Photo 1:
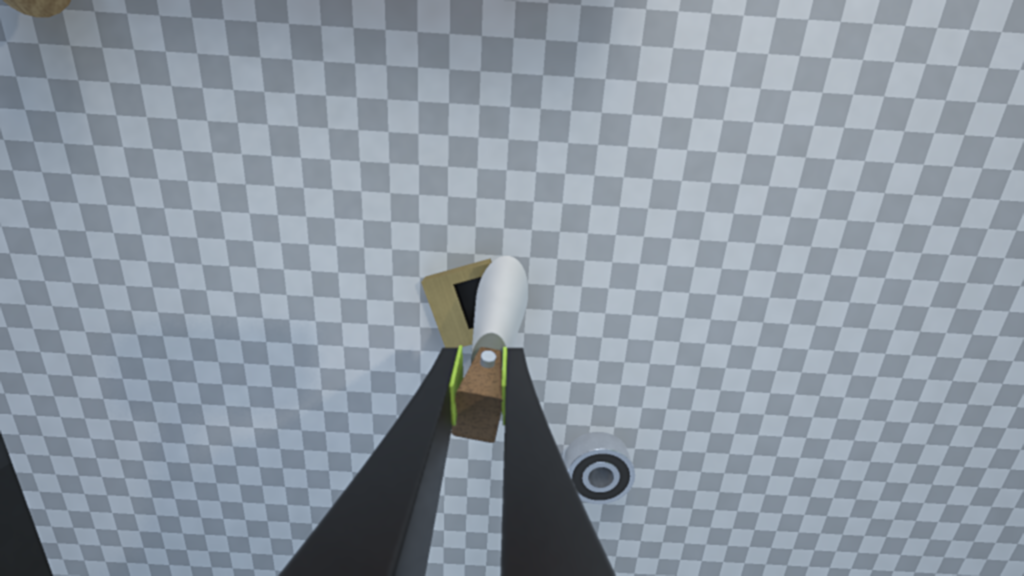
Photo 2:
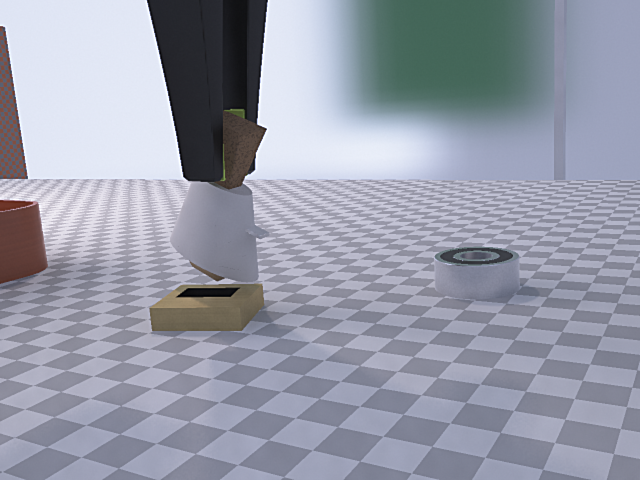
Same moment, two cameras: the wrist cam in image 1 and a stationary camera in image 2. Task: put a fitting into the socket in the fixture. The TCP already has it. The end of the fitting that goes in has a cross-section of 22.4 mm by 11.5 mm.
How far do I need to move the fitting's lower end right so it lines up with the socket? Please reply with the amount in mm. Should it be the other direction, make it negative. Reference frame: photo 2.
-2.3
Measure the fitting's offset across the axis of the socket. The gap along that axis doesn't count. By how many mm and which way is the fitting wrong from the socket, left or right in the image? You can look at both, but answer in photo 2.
2.3 mm right
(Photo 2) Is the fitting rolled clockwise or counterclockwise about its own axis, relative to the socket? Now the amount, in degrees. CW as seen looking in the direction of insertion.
clockwise, 26°
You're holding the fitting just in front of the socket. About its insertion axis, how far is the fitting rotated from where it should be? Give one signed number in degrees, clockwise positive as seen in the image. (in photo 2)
+26°
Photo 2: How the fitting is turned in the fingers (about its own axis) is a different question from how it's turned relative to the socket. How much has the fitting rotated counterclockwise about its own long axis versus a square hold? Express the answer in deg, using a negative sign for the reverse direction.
-8
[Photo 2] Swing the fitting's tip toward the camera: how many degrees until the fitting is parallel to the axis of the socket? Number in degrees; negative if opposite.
17
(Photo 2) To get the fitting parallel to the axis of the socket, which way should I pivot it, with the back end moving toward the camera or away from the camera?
away
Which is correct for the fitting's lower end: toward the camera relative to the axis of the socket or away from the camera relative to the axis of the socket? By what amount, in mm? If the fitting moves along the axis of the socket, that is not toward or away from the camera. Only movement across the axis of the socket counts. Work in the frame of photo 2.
away, 17.0 mm
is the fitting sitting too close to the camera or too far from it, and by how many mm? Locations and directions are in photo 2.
too far from the camera, 17.0 mm
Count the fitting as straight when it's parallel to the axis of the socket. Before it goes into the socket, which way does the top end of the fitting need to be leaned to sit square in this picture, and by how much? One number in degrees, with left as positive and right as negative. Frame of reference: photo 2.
12°
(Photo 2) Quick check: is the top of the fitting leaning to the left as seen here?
No.
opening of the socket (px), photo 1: (474, 303)
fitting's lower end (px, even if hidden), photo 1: (503, 291)
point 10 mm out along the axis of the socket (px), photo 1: (472, 310)
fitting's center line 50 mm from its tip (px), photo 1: (487, 368)
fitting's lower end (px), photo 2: (211, 271)
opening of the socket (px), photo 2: (208, 292)
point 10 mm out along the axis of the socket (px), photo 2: (206, 270)
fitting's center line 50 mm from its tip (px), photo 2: (224, 172)
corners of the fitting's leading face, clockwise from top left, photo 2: (192, 266), (205, 261), (230, 276), (217, 281)
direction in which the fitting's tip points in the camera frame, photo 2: [-0.19, 0.88, 0.43]
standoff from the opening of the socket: 5.4 mm
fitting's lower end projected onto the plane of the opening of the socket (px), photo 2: (212, 282)
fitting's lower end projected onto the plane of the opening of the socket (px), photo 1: (504, 287)
